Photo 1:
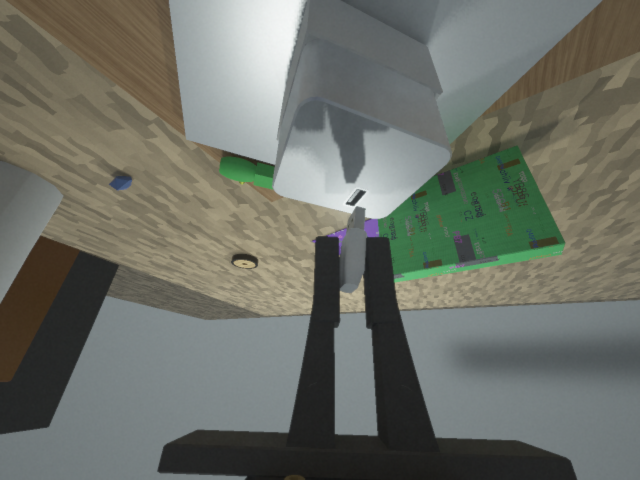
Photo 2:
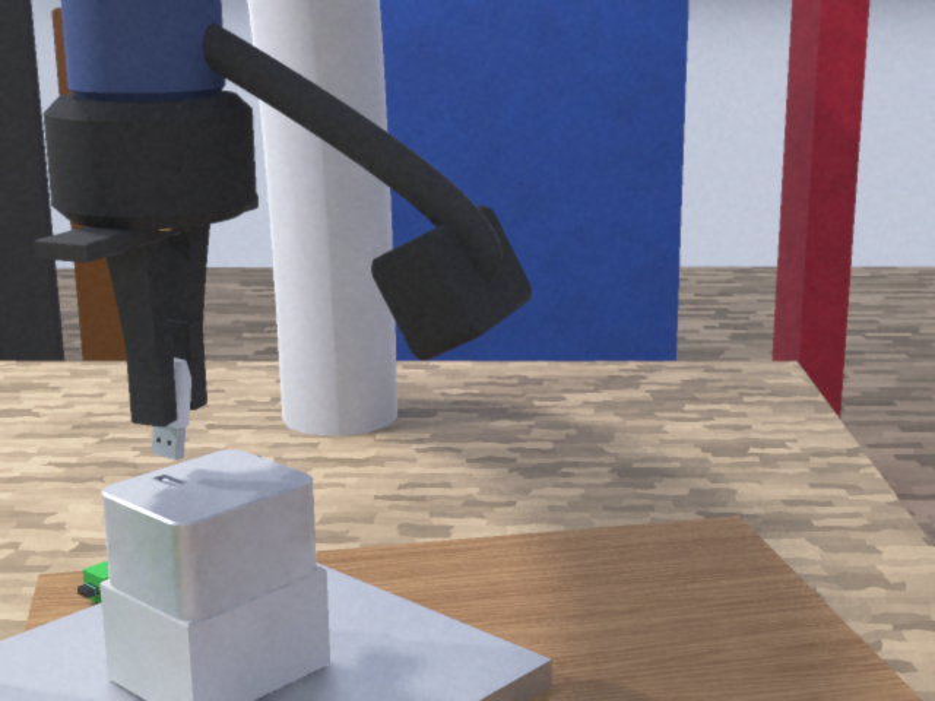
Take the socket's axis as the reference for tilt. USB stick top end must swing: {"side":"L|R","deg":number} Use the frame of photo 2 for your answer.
{"side":"L","deg":7}

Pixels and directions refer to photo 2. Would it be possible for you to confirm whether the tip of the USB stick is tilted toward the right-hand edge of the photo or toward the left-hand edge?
It is tilted toward the left-hand edge.

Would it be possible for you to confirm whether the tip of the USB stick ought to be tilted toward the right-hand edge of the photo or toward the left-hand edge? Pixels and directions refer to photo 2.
It ought to be tilted toward the right-hand edge.

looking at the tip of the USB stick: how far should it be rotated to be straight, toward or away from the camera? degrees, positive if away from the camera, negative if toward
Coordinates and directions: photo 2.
+5°

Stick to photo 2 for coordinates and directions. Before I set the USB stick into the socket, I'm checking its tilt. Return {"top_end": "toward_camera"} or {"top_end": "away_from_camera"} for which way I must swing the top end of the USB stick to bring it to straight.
{"top_end": "toward_camera"}

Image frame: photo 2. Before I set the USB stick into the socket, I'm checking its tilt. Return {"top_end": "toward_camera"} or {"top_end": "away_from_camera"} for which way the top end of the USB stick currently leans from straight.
{"top_end": "away_from_camera"}
